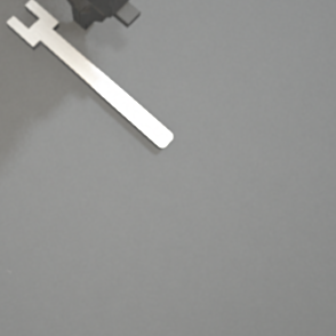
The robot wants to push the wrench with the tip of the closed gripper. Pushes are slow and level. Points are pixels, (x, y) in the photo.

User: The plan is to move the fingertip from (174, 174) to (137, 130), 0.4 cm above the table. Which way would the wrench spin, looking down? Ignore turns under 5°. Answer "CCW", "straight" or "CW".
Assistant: straight
